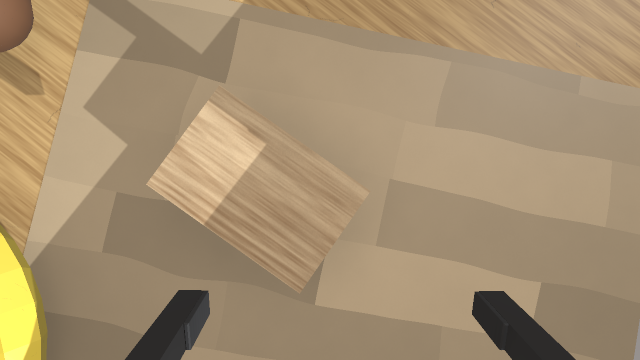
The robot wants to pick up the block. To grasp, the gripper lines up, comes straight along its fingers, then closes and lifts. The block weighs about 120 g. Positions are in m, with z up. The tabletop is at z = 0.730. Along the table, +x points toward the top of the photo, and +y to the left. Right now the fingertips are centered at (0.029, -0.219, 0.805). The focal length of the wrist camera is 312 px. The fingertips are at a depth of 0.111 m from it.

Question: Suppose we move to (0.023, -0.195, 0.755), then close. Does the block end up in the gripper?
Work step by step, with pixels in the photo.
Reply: Open fingertips: (194, 281) and (378, 281)
Their height above the table: 0.025 m
Way in: clear.
The fingers overlap it by 0.010 m from their tips.
They meet a corner or a slope.
That's too steep for friction to hold.
Answer: No

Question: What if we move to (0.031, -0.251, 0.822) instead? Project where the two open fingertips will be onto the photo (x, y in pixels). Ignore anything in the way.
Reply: (296, 313) and (604, 313)

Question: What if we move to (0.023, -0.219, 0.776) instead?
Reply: (231, 292) and (440, 292)

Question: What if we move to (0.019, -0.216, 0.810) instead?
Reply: (193, 336) and (470, 336)

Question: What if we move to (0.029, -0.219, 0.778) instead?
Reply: (230, 281) and (442, 281)

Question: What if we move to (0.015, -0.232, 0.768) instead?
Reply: (263, 304) and (461, 304)

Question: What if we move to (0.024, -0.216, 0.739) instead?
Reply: (243, 270) and (409, 270)

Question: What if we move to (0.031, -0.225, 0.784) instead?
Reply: (239, 279) and (461, 280)
